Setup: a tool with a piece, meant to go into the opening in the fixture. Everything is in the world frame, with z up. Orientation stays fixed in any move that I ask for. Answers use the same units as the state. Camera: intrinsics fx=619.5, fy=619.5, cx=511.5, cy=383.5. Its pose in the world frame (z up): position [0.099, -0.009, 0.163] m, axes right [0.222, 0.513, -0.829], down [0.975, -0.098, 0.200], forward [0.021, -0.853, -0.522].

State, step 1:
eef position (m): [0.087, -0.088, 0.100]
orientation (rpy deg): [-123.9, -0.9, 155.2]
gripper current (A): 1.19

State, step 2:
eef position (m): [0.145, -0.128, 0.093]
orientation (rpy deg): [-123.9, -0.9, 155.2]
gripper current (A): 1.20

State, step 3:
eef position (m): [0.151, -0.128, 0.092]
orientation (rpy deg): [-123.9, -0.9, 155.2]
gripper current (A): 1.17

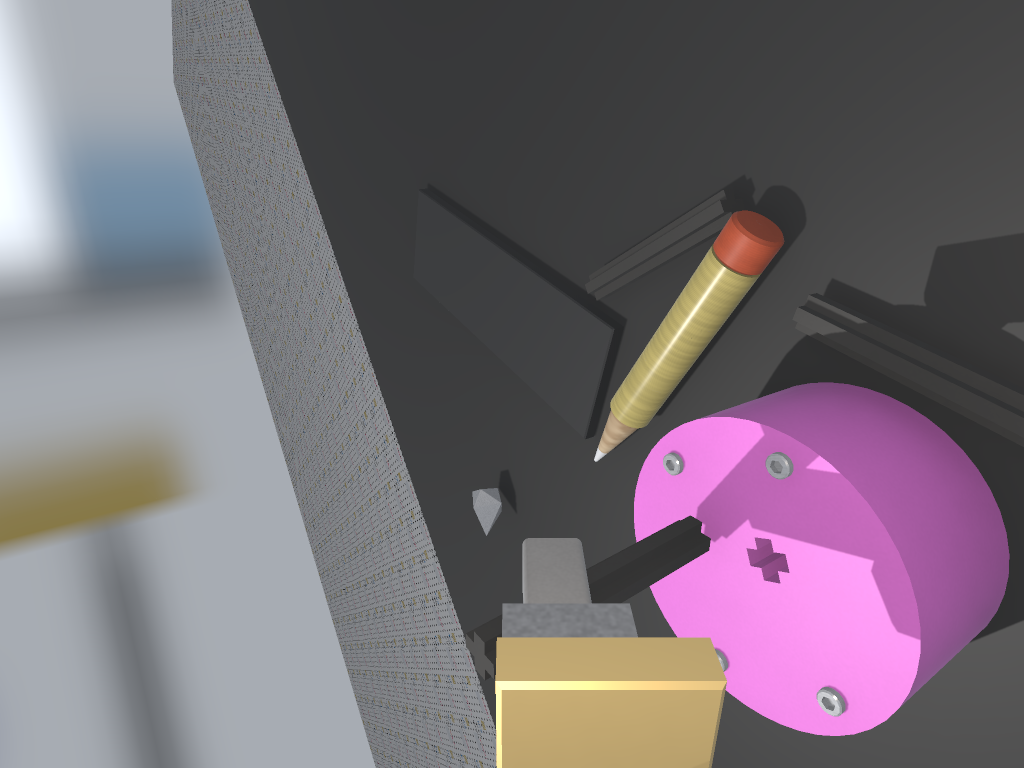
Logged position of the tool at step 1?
[0.087, -0.088, 0.100]
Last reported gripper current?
1.17 A
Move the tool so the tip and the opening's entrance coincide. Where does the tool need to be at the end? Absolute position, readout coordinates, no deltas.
[0.157, -0.111, 0.087]
